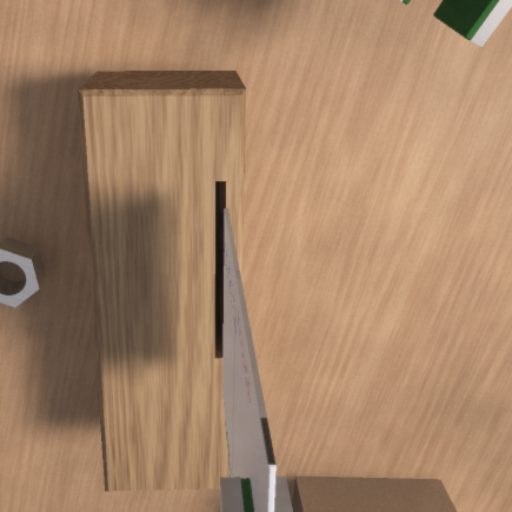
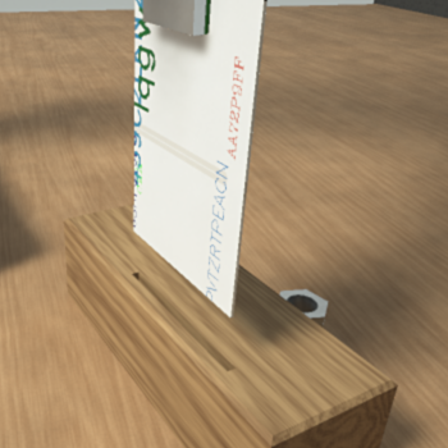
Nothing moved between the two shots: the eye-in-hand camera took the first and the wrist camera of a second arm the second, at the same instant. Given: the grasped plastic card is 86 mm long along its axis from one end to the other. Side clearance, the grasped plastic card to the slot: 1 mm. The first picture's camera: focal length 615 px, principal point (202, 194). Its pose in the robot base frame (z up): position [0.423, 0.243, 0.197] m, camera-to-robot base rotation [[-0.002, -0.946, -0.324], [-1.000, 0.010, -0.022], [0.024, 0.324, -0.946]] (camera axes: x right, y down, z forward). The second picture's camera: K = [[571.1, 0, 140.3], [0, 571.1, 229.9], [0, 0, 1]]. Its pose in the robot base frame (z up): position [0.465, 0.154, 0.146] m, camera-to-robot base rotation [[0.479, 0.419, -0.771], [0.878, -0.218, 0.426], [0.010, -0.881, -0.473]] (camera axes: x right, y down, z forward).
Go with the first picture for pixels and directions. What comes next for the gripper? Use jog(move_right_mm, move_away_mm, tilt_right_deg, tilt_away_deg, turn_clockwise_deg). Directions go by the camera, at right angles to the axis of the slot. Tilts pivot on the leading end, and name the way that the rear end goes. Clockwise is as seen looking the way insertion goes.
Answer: jog(-0.4, -0.7, 0, 0, 0)
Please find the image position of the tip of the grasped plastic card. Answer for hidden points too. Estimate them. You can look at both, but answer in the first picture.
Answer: (225, 305)
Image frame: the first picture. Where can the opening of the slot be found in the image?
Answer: (220, 274)
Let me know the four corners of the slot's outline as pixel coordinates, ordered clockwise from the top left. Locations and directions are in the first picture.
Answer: (215, 181), (226, 180), (224, 358), (214, 358)
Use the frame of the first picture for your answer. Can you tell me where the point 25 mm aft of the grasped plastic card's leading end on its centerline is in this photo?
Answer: (231, 360)
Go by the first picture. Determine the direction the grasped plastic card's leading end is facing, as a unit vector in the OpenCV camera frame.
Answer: [-0.02, -0.32, 0.95]
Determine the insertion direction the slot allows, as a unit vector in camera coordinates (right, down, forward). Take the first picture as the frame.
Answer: [-0.02, -0.32, 0.95]
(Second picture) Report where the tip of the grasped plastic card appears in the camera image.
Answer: (177, 269)
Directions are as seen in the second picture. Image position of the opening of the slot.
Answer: (177, 315)
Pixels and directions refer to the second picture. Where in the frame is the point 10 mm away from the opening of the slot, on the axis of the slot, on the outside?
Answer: (179, 288)
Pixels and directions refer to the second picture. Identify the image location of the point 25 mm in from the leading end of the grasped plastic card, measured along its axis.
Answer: (181, 193)
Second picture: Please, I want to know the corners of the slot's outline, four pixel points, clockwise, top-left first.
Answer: (131, 273), (139, 271), (235, 368), (227, 371)
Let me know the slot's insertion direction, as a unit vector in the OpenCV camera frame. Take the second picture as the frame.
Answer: [-0.01, 0.88, 0.47]
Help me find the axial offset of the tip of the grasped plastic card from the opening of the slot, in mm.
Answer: 16.8
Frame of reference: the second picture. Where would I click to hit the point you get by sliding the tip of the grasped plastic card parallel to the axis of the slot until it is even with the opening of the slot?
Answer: (175, 314)
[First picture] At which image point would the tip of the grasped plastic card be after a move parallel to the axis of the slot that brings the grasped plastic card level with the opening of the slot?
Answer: (221, 276)
